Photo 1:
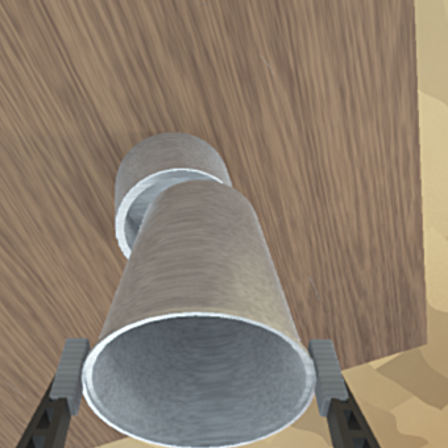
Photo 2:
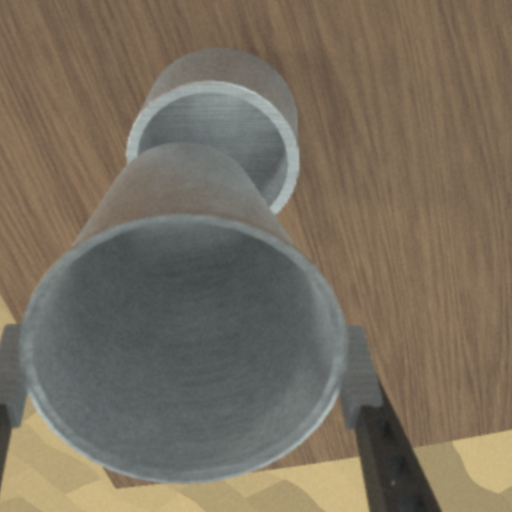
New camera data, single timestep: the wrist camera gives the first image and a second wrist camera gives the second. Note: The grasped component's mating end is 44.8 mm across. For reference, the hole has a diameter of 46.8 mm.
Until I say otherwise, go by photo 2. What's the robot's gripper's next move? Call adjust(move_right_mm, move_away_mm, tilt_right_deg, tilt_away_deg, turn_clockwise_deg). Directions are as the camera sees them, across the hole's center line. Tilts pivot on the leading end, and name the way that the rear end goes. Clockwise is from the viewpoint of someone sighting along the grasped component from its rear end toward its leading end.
adjust(5.0, -10.2, -6, 7, 0)
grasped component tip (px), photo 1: (200, 230)
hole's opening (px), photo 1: (179, 229)
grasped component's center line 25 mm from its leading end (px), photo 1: (200, 273)
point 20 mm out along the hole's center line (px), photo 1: (184, 256)
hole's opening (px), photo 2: (211, 163)
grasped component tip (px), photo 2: (182, 213)
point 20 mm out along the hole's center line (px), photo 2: (205, 193)
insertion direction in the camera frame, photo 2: [0.12, -0.61, 0.78]
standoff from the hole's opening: 16.5 mm
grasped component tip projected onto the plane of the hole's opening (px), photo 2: (189, 188)
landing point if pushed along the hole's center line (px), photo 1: (195, 209)
